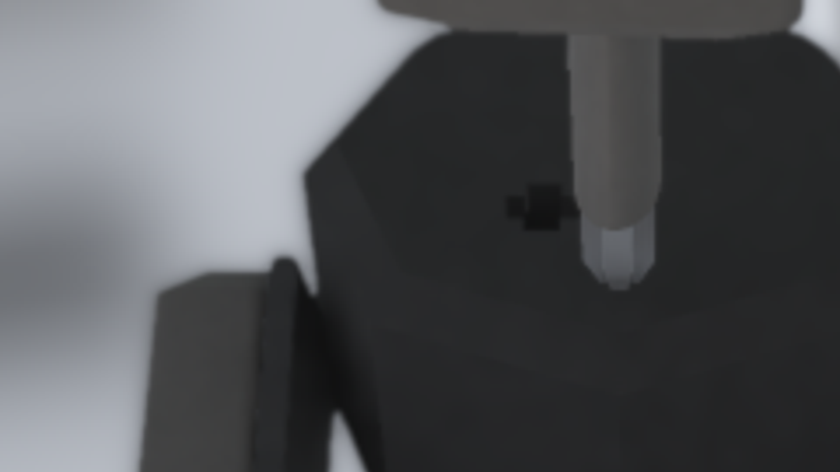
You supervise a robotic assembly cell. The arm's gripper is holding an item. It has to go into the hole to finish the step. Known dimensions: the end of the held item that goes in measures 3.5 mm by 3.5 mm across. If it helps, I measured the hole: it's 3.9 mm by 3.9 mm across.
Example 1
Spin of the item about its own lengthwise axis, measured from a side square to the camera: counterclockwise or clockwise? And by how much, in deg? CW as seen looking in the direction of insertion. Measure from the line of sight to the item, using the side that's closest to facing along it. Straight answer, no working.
3° clockwise

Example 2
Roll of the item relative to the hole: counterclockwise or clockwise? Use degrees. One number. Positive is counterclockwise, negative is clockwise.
-2

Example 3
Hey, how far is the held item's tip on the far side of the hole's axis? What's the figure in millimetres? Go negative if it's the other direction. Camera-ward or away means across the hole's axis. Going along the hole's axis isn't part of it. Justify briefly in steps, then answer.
Tip at [620, 278], hole at [542, 206]
Gap along the axis ≈ 1.1 mm
Pushed straight in, it lands at [620, 294]
Its miss has a component of 89.4 px to the near side
Scale that way ≈ 12.66 px/mm
Offset = 89.4 / 12.66 = 7.1 mm
Answer: -7.1

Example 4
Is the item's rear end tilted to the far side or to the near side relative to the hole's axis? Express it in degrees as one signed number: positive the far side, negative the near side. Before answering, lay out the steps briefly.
If it were straight, the item would be seen about 49° from end-on
It's seen about 55° from end-on
Its rear end leans 55 - 49 = 6° to the far side, so its tip points to the near side
Answer: +6

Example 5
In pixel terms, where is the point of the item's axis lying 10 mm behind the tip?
[615, 100]

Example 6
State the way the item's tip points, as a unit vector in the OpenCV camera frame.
[0.02, 0.85, 0.53]

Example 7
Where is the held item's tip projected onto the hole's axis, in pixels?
[542, 190]
